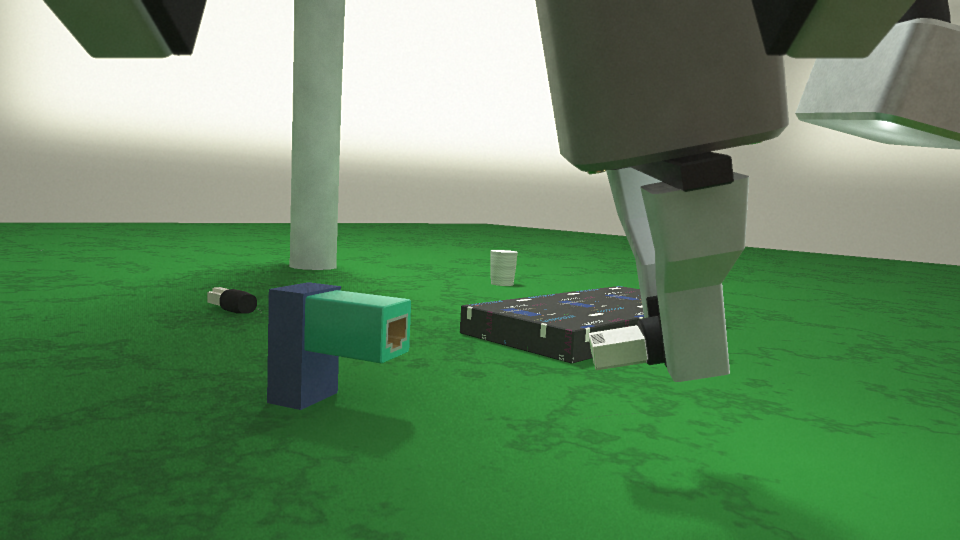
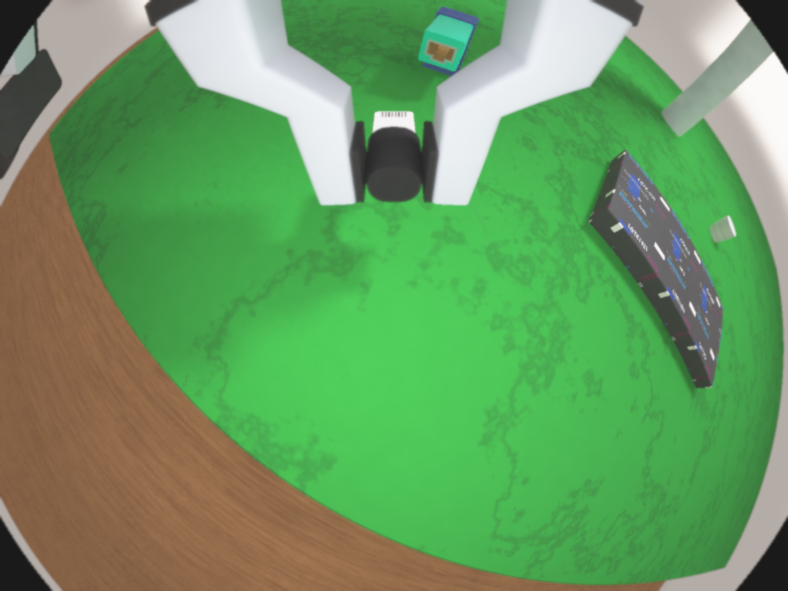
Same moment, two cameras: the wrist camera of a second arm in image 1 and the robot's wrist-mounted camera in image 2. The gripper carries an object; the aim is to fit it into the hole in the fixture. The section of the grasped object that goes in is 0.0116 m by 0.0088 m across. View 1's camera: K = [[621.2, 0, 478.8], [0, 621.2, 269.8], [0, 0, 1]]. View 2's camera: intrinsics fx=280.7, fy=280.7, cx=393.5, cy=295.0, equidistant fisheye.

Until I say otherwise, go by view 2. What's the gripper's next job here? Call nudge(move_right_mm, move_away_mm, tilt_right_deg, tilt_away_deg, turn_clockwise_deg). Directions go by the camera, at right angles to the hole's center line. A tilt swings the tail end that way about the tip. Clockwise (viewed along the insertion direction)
nudge(2.1, 2.7, -13, 17, 10)
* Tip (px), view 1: (592, 350)
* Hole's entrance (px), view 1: (397, 330)
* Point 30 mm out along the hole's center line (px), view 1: (479, 342)
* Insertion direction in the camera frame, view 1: [-0.93, -0.09, 0.36]
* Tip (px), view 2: (393, 120)
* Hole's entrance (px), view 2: (440, 51)
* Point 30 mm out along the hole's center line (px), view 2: (425, 77)
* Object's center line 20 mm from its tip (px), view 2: (393, 154)
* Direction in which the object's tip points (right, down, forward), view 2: [0.00, -0.90, 0.44]
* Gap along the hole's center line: 67 mm
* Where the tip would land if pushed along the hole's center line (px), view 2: (439, 45)
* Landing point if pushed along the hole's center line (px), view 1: (395, 322)
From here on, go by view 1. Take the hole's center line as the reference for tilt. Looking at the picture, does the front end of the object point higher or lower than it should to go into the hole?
lower
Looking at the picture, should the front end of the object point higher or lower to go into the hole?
higher
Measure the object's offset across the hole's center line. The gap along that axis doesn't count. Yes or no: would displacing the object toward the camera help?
No
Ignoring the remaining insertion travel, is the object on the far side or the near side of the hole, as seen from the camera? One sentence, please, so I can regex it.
It is on the near side.
